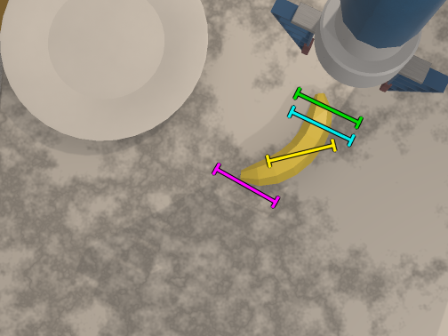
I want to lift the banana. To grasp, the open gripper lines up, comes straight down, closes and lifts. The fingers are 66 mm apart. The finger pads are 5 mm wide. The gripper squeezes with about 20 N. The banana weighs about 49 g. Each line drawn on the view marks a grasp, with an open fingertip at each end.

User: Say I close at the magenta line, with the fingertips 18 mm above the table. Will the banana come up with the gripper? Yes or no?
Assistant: No
